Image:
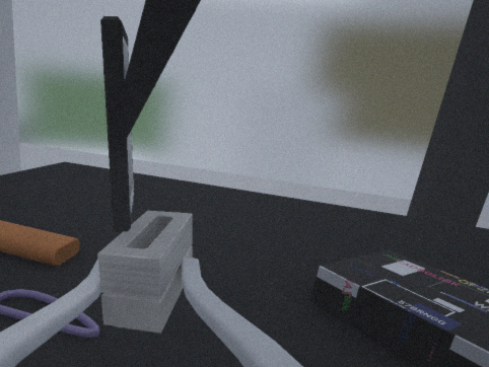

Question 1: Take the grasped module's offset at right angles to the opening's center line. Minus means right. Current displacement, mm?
11.0 mm

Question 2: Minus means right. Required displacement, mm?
-11.0 mm

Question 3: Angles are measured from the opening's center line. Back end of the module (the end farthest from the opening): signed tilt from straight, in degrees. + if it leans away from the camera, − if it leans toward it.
-1.9°

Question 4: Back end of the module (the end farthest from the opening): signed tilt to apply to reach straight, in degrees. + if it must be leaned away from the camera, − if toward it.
1.9°

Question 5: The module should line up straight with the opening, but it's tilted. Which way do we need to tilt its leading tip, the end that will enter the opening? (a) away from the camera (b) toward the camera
b

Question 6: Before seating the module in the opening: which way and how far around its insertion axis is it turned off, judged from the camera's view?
counterclockwise 18.4°

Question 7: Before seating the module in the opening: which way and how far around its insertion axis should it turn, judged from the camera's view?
clockwise 18.4°
